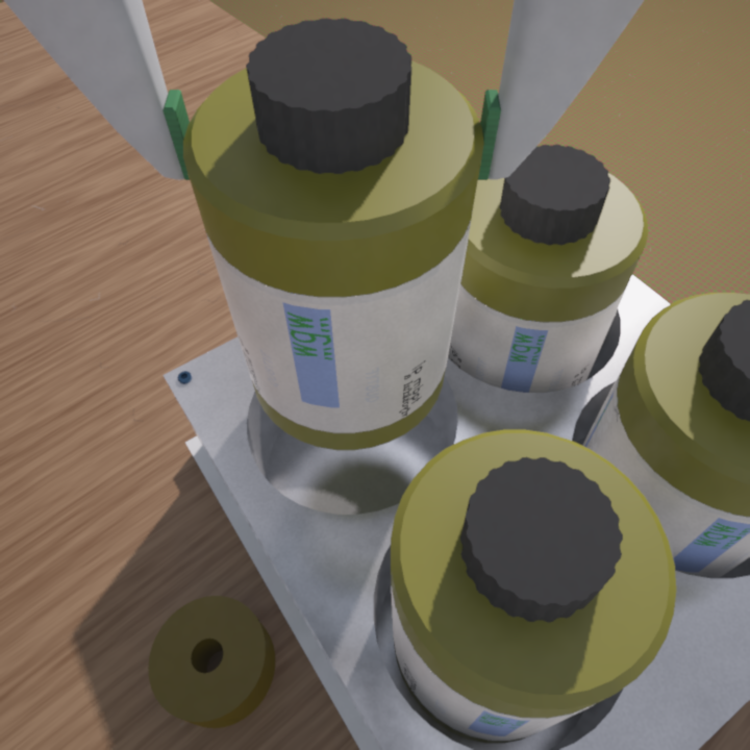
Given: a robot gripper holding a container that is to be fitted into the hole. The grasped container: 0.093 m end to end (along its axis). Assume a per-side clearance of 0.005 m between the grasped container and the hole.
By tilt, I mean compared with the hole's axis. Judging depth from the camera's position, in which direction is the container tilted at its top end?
Toward the camera's position

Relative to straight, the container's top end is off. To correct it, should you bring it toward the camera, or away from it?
away

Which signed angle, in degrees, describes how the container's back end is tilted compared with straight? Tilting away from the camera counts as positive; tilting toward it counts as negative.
-2°

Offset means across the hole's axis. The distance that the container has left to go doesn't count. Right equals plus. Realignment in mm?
-0.8 mm

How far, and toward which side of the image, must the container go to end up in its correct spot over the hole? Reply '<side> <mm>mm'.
left 0.8mm

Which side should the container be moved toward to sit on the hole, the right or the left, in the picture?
left

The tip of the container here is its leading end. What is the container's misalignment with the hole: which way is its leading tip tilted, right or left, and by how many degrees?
Left, 2 degrees

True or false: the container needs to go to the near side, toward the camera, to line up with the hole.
True

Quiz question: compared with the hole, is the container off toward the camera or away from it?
Away from it

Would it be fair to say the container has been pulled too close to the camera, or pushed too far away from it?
pushed
